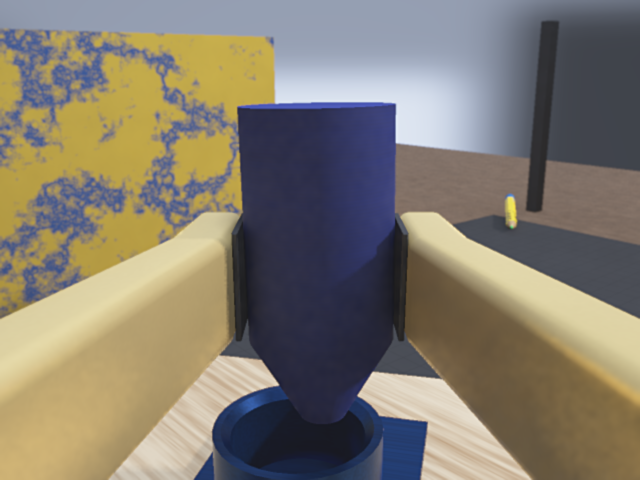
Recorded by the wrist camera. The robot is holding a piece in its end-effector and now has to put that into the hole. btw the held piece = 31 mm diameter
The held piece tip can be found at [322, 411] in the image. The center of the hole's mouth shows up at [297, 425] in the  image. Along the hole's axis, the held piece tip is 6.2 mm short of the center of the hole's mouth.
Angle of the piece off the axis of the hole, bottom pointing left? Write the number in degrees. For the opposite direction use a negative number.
-0.6
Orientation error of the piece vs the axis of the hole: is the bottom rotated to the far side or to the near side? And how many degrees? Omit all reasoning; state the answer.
Near side, 0.9°
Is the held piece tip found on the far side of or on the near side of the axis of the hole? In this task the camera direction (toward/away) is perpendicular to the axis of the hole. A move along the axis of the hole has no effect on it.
Near side
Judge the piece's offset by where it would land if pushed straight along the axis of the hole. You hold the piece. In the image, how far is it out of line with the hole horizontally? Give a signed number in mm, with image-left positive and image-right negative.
-6 mm
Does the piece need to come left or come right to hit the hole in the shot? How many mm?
Left, 6 mm
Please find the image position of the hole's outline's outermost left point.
[230, 426]
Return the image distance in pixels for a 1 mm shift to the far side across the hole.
2.4
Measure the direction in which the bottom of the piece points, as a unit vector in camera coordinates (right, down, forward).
[0.02, 0.97, 0.25]
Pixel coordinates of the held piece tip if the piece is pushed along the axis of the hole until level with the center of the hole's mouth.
[322, 436]
